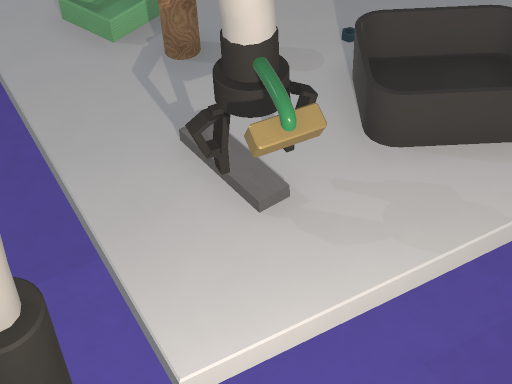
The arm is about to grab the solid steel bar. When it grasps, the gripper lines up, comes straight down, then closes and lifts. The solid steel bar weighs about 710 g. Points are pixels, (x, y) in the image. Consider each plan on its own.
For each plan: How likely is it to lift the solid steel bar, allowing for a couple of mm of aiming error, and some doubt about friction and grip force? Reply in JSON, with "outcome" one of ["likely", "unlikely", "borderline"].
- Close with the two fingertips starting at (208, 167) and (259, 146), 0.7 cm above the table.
{"outcome": "likely"}
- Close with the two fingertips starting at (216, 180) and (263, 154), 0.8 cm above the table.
{"outcome": "likely"}
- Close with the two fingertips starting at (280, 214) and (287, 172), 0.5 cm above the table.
{"outcome": "unlikely"}
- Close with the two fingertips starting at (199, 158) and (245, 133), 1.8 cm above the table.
{"outcome": "unlikely"}
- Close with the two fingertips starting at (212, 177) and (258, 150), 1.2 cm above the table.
{"outcome": "likely"}
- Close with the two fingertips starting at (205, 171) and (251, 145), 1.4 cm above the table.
{"outcome": "borderline"}
